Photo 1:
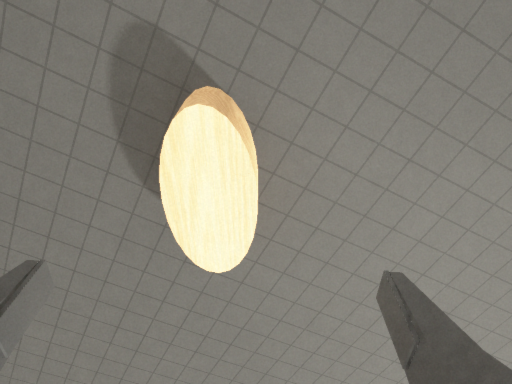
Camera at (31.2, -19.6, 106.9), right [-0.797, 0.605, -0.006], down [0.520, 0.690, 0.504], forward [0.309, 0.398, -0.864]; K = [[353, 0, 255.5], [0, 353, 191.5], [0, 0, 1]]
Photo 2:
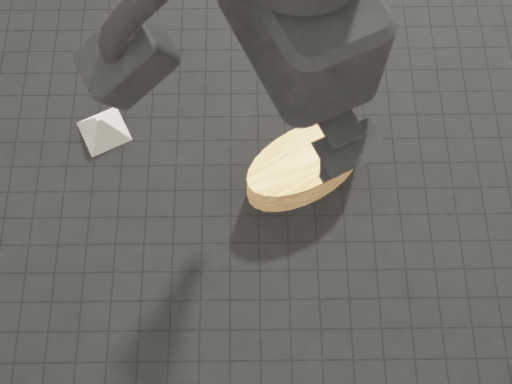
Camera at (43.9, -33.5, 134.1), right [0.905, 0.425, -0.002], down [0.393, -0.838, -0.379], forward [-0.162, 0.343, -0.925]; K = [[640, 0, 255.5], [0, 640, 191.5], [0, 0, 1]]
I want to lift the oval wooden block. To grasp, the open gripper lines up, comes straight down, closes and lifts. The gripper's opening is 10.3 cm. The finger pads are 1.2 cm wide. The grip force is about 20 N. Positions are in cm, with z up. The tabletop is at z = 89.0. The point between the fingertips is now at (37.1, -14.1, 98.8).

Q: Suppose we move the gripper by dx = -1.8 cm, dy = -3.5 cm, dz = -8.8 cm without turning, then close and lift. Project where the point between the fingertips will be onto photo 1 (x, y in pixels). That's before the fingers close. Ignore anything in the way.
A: (216, 86)

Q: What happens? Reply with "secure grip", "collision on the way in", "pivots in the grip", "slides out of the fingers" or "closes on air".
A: slides out of the fingers

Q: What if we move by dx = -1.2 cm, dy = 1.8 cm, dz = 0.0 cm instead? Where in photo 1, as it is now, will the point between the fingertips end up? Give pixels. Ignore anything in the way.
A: (280, 294)

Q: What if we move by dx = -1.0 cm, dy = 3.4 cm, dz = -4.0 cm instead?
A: (293, 250)

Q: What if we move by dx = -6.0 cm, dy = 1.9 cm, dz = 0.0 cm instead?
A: (422, 224)

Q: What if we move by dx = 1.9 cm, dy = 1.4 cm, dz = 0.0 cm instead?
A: (201, 326)

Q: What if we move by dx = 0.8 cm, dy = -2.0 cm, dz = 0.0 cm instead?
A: (151, 251)

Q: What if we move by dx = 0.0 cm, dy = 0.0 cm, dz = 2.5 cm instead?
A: (205, 347)

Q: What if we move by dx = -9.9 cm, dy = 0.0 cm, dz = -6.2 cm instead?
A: (431, 45)

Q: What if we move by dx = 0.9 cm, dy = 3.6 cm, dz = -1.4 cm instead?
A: (261, 318)
